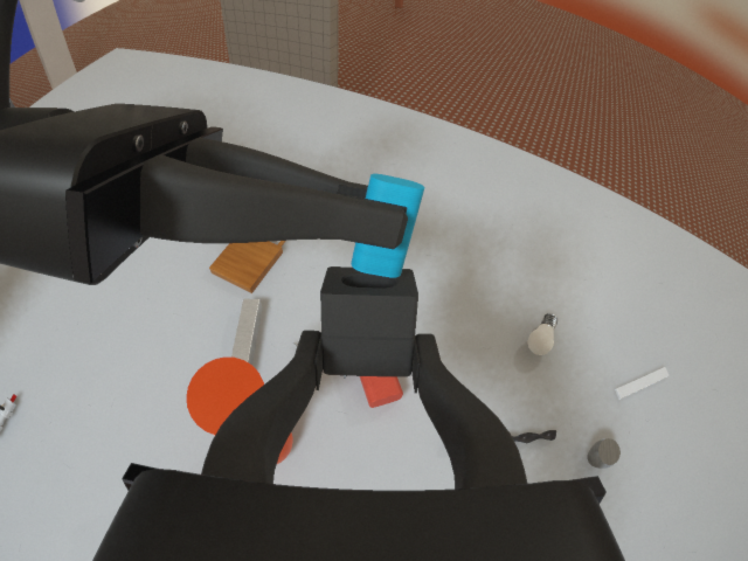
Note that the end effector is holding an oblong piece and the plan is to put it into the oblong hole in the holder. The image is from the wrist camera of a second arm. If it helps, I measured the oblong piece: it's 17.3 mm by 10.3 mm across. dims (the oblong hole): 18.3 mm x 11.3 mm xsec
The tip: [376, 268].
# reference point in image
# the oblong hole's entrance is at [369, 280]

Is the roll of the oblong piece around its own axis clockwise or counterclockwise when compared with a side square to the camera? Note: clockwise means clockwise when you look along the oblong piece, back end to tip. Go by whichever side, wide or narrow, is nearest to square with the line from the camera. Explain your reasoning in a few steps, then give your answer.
Across its tip, its midline runs from [351, 263] to [400, 272]
Square to the camera, that would run from [351, 262] to [400, 274]
So it's rolled about 9° counterclockwise
=> Counterclockwise
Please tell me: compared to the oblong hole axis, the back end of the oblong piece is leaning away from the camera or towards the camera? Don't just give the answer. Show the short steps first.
If it were straight, the oblong piece would be seen about 69° from end-on
It's seen about 65° from end-on
Its back end leans 69 - 65 = 4° towards the camera, so its tip points away from the camera
=> Towards
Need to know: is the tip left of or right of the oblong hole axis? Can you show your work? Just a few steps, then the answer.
Tip at [376, 268], oblong hole at [369, 280]
Gap along the axis ≈ 4.5 mm
Pushed straight in, it lands at [375, 280]
Its miss has a component of 5.9 px right
Scale that way ≈ 2.94 px/mm
Offset = 5.9 / 2.94 = 2.0 mm
=> Right
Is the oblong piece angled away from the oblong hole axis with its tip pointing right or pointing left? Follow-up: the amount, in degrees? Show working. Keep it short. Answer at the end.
Tip at [376, 268]
30 mm back along its center line: [397, 182]
If it were straight, that would be at [379, 179]
The difference has a component of 18.1 px right
At about 3.21 px/mm, that's 18.1 / 3.21 = 5.6 mm
Its back end leans asin(5.6 / 30) = 11° that way, so its tip points left
=> 11° left
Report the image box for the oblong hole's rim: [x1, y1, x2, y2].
[343, 273, 396, 287]
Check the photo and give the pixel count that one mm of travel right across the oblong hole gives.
2.9
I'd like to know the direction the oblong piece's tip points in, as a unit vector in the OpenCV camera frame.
[-0.22, 0.87, 0.44]
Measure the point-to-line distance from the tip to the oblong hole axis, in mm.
2.0
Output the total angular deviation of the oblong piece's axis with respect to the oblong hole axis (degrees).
12
